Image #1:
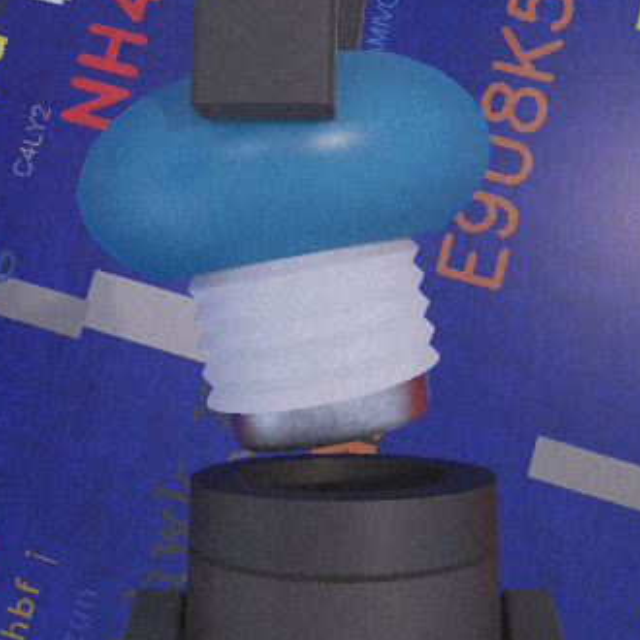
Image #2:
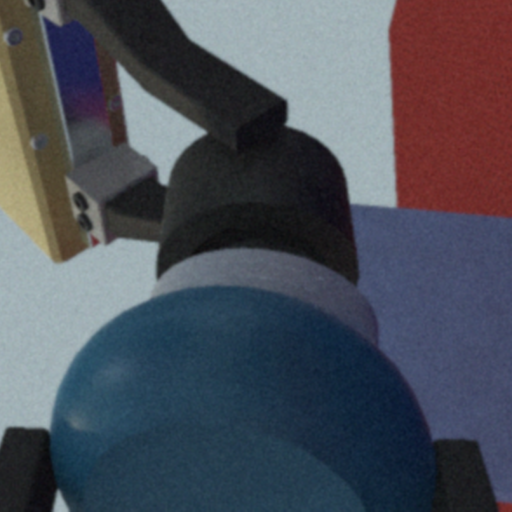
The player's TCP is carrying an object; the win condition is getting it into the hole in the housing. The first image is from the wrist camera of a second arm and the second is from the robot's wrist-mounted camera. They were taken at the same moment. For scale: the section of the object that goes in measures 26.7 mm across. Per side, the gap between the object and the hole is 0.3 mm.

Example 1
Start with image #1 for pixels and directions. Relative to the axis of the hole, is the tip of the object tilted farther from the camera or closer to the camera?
farther
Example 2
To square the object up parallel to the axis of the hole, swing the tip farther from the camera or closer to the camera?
closer
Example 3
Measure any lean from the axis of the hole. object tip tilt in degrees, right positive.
11
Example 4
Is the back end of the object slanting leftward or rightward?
It slants leftward.
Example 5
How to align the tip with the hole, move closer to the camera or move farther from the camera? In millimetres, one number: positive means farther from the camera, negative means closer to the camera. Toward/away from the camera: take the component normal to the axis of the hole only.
-2
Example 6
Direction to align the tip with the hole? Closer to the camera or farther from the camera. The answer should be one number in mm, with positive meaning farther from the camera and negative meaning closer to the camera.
-2
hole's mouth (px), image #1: (343, 473)
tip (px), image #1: (333, 422)
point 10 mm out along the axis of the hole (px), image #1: (343, 393)
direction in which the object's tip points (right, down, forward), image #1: [0.18, 0.98, -0.06]
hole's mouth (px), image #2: (256, 276)
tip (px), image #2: (265, 297)
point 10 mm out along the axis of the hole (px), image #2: (256, 319)
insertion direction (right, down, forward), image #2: [0.03, -0.57, 0.82]
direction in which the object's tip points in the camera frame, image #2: [0.16, -0.41, 0.90]
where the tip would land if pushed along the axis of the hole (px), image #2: (265, 271)
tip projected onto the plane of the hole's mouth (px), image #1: (333, 471)
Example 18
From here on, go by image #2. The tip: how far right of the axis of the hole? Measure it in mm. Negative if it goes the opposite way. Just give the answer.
2
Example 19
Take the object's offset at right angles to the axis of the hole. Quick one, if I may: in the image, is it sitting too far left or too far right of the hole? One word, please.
right
